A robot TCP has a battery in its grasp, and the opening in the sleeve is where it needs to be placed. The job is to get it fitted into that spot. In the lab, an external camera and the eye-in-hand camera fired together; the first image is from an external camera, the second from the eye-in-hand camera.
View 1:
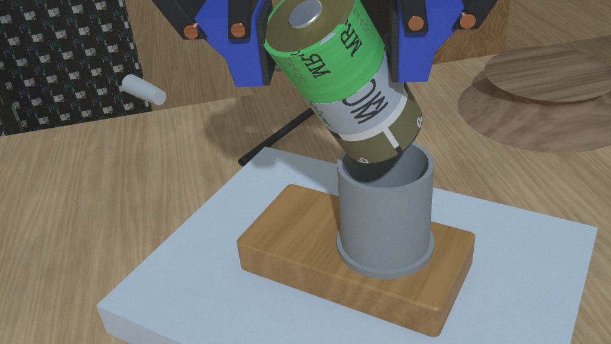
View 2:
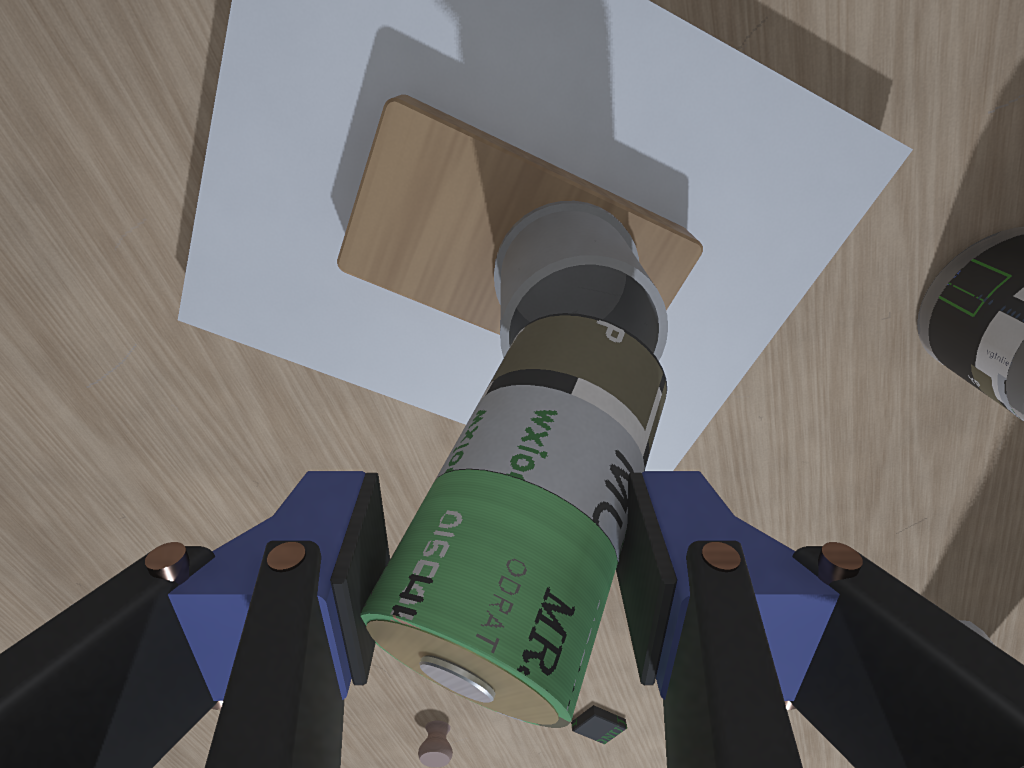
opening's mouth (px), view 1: (385, 162)
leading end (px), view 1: (381, 128)
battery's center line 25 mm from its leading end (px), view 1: (354, 87)
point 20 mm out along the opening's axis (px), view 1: (385, 118)
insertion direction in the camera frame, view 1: [0.08, 0.82, 0.57]
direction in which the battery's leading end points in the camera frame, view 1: [0.47, 0.53, 0.71]
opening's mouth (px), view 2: (583, 337)
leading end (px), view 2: (586, 374)
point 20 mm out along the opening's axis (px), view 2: (595, 379)
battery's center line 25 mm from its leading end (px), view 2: (545, 471)
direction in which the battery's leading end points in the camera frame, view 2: [0.38, -0.70, 0.60]
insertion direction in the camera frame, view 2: [0.00, -0.50, 0.87]
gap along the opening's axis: 16 mm
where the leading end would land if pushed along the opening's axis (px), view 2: (577, 340)
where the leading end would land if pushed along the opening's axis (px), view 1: (381, 163)
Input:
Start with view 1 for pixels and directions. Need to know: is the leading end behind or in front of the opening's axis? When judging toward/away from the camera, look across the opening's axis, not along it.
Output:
in front
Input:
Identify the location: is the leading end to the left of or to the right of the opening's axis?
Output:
left
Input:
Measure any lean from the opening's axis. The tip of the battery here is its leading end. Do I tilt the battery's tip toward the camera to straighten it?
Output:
Yes.
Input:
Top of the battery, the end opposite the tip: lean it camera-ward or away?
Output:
Away
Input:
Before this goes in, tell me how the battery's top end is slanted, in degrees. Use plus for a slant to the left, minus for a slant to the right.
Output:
+22°
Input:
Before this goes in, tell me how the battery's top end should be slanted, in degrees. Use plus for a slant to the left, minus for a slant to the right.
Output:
-22°
